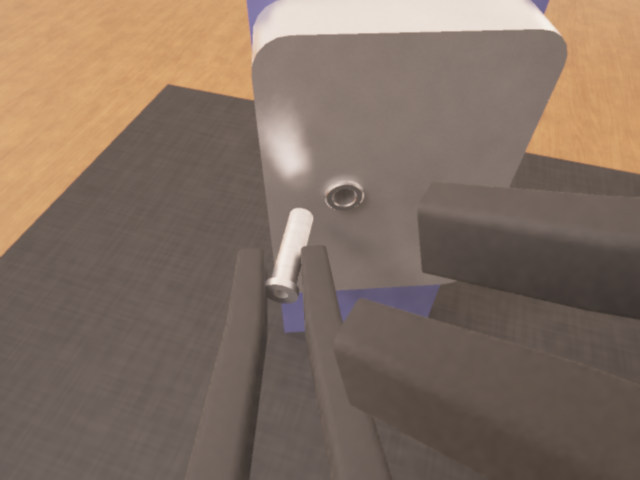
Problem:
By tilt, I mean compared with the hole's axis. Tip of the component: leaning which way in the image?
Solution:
Right

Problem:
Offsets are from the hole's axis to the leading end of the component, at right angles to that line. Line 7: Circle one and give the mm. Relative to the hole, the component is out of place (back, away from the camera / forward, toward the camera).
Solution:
Forward, toward the camera, 1.8 mm

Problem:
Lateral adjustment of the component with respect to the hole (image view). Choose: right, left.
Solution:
Right

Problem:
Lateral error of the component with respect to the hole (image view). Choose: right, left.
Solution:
Left

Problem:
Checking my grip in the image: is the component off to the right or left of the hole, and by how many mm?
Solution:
Left, 13.8 mm
